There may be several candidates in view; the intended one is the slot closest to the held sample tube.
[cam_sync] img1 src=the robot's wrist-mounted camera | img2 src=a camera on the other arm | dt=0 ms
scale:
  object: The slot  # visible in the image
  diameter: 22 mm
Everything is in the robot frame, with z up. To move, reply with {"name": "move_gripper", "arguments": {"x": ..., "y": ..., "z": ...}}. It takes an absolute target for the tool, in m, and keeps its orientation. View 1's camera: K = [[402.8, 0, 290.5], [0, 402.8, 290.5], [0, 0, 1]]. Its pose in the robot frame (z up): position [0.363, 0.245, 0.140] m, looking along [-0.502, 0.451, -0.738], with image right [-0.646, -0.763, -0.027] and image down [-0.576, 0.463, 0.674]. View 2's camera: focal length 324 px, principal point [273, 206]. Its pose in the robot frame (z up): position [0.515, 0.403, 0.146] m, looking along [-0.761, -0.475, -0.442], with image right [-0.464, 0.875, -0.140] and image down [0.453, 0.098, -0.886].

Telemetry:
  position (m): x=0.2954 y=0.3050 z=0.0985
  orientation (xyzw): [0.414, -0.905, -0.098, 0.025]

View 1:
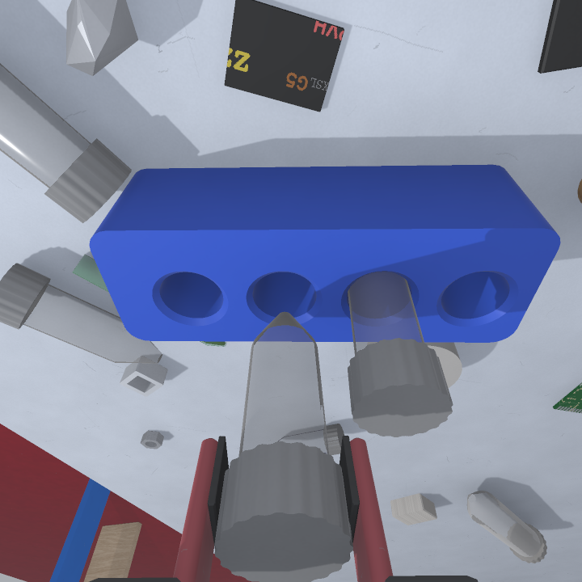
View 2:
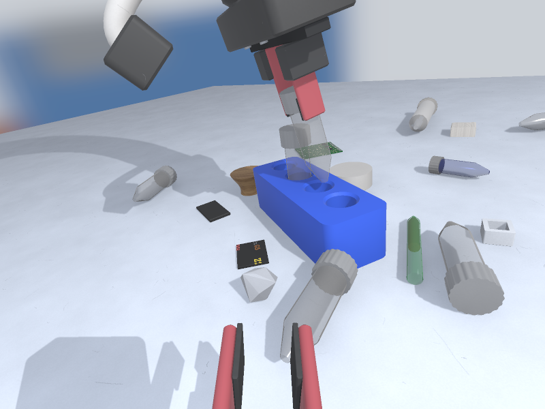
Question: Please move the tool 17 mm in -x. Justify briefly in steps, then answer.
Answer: Now at x=0.2954 y=0.3050 z=0.0985
Move by x=-0.0170 y=0.0000 z=0.0000
x: 0.2954 - 0.0170 = 0.2784
y: 0.3050 + 0.0000 = 0.3050
z: 0.0985 + 0.0000 = 0.0985
Answer: {"name": "move_gripper", "arguments": {"x": 0.2784, "y": 0.3050, "z": 0.0985}}

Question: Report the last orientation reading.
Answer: [0.414, -0.905, -0.098, 0.025]
